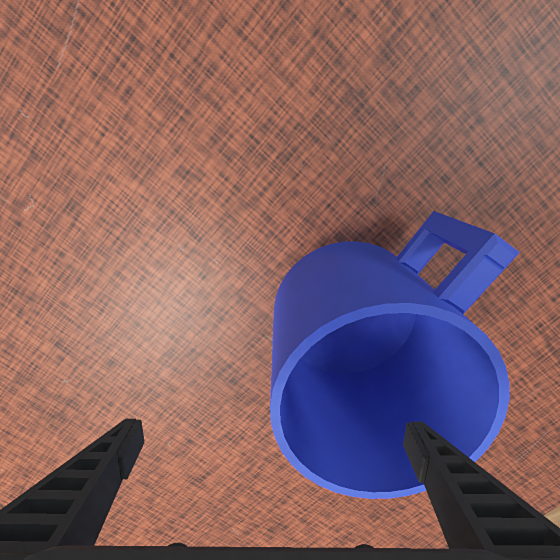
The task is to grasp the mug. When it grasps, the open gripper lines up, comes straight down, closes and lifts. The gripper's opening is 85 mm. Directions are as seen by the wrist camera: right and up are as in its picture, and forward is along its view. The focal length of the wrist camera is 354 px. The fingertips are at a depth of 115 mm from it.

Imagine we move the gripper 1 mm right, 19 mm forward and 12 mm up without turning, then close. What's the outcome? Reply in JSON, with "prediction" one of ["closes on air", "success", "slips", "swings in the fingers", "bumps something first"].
{"prediction": "success"}

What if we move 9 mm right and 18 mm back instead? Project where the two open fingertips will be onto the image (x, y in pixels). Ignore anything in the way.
(152, 458) and (462, 461)

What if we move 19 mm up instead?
(143, 371) and (404, 374)
